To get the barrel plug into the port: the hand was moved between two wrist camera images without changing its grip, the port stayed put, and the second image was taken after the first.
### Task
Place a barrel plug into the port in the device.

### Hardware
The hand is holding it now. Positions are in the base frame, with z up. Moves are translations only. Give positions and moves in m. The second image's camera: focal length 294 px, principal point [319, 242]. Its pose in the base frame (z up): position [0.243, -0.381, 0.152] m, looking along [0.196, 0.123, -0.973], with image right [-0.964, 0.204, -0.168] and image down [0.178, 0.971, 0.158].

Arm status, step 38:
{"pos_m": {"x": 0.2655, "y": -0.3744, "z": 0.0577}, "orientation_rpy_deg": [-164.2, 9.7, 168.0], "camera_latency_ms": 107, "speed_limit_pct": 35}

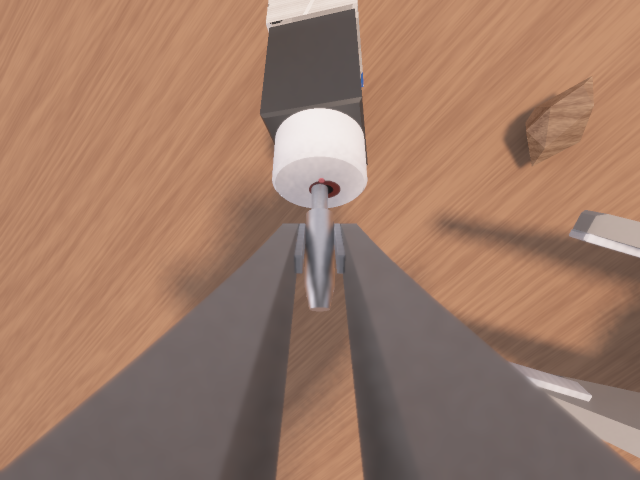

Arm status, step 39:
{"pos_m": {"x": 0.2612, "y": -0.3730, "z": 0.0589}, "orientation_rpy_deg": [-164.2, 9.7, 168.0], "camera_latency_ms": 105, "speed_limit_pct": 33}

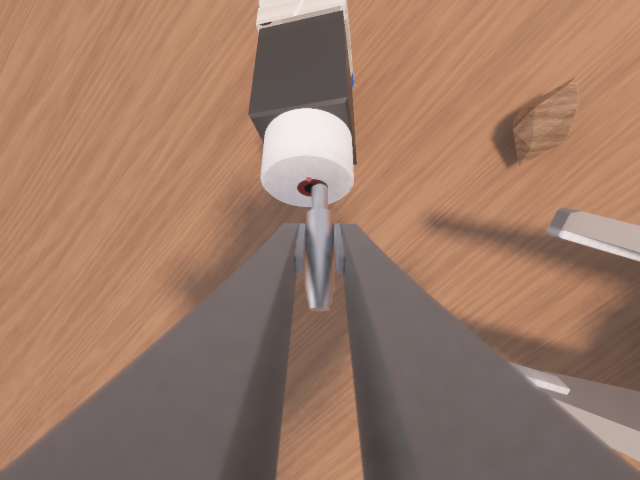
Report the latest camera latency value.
105 ms
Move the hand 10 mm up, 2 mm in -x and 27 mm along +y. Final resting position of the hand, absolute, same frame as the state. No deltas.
{"x": 0.2592, "y": -0.3460, "z": 0.0689}
